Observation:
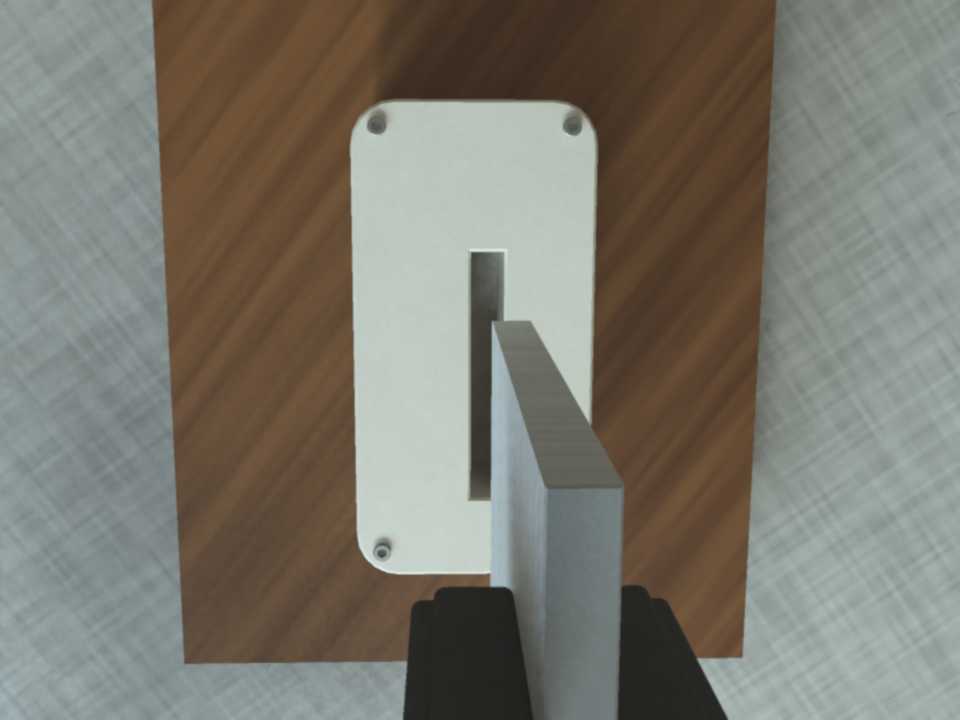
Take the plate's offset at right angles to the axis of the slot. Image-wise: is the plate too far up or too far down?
Too far down
